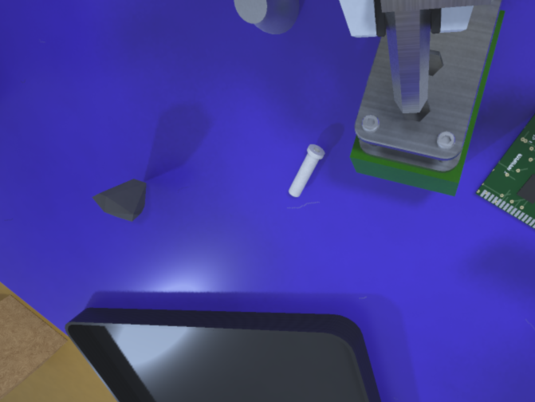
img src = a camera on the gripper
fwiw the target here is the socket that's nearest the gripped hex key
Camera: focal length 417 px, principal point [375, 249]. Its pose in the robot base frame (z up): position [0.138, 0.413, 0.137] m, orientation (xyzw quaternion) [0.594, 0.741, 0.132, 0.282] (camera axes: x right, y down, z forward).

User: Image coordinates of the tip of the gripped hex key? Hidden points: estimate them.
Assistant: [410, 100]
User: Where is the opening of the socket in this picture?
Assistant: [415, 107]
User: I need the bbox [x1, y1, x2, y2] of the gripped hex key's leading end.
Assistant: [397, 88, 424, 112]
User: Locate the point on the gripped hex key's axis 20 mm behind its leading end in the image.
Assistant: [409, 61]
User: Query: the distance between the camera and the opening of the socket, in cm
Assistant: 14.2 cm
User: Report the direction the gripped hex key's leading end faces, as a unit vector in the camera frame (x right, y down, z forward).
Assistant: [0.10, 0.15, 0.98]
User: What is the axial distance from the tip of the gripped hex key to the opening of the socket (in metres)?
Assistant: 0.008
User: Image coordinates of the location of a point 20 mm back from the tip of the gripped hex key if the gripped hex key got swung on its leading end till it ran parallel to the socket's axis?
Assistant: [409, 61]
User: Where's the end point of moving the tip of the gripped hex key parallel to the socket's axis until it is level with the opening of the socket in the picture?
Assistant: [411, 113]
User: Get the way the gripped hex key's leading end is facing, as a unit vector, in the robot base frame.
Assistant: [0.67, 0.00, -0.74]
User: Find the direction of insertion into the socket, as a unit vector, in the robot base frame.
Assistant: [0.67, 0.00, -0.74]
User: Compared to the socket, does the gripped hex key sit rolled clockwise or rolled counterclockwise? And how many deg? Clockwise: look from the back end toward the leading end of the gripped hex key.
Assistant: 16° counterclockwise
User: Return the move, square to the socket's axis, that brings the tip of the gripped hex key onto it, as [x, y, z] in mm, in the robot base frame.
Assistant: [-1.6, 0.8, -1.4]
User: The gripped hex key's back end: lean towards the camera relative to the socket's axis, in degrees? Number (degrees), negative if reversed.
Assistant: 0
